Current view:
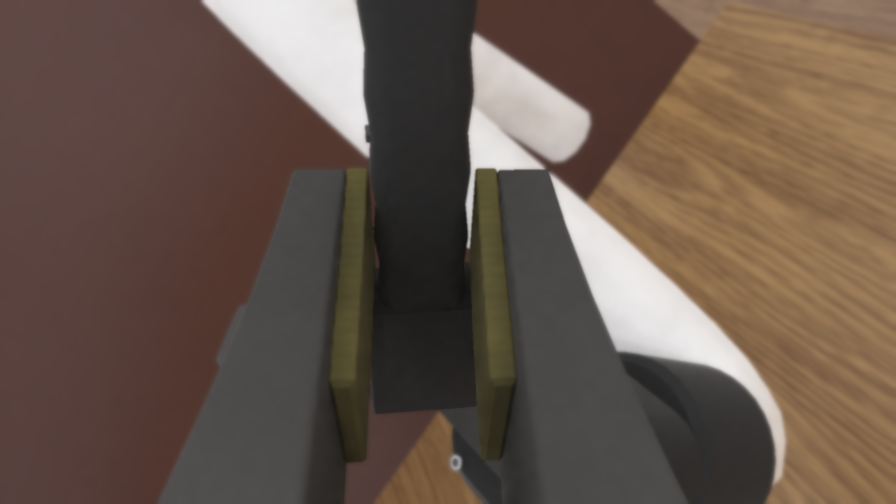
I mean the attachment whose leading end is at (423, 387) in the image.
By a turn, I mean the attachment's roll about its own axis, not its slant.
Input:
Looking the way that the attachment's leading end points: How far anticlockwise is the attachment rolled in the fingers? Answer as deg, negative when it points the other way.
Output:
4.0
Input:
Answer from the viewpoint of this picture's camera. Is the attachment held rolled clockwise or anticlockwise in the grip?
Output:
anticlockwise
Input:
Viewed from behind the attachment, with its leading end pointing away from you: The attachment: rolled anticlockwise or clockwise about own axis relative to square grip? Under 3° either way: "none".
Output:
anticlockwise
